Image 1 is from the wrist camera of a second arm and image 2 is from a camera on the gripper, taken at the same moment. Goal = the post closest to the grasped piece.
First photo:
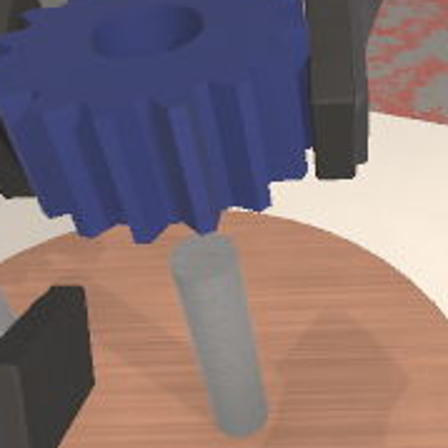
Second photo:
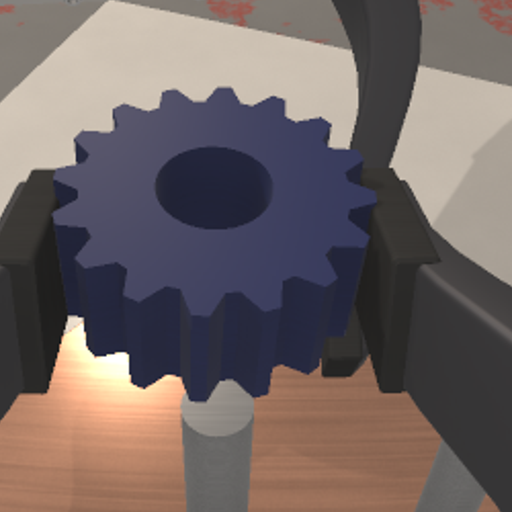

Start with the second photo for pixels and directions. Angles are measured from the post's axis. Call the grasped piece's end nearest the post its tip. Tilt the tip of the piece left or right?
Right
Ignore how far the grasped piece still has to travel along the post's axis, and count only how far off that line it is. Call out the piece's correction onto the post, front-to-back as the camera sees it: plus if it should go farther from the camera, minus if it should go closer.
-4.1 mm
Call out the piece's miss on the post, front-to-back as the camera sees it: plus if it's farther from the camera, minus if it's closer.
+4.1 mm
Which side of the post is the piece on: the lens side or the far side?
the far side
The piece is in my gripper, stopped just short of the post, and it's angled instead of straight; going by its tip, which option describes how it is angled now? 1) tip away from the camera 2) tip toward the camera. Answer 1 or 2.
1
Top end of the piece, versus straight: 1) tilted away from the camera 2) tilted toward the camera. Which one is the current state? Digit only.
2
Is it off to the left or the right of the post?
left
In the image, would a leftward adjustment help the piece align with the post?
No
